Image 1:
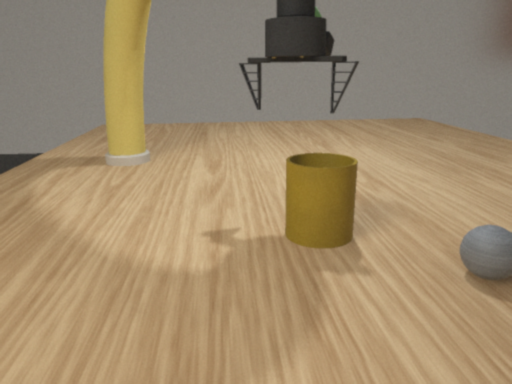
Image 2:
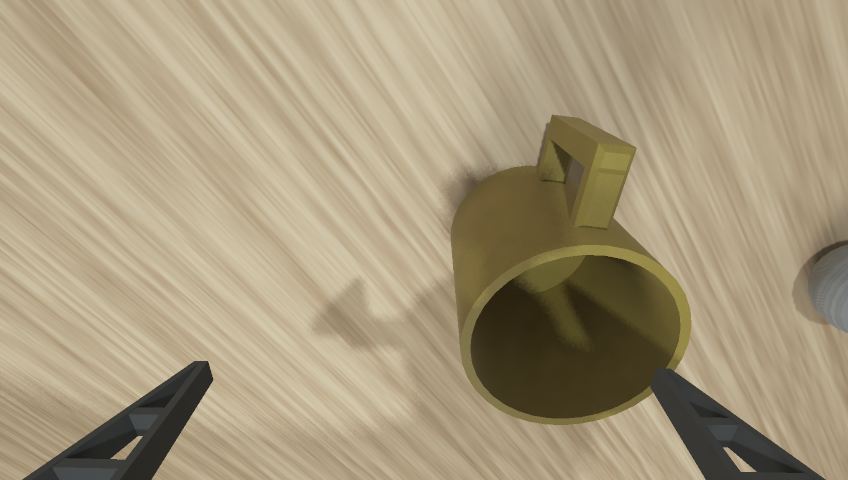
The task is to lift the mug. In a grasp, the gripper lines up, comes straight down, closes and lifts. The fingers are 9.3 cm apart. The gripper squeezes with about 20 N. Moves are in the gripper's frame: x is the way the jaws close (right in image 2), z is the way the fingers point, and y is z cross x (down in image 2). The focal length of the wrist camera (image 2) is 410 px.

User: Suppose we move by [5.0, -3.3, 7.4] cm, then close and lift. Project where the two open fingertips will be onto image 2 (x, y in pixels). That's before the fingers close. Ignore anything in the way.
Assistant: [444, 139] and [723, 141]

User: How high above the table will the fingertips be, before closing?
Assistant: 6.3 cm

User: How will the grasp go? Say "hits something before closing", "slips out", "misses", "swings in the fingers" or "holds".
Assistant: holds

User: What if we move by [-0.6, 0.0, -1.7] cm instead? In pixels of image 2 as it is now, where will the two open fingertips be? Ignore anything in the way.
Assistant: [132, 438] and [667, 449]

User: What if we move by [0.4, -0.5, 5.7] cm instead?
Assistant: [303, 235] and [585, 237]

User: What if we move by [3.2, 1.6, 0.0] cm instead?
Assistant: [363, 425] and [778, 433]

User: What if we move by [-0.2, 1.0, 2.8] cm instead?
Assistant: [259, 325] and [588, 330]

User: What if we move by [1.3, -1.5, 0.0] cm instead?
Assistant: [257, 313] and [737, 320]

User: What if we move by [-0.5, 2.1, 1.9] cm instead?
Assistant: [244, 377] and [581, 383]
